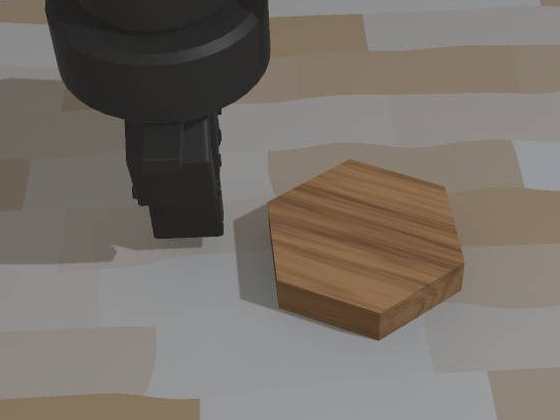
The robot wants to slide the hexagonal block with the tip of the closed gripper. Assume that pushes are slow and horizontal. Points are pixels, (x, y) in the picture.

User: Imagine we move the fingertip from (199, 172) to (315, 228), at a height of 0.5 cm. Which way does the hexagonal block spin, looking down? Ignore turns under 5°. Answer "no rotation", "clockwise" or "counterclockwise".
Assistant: no rotation
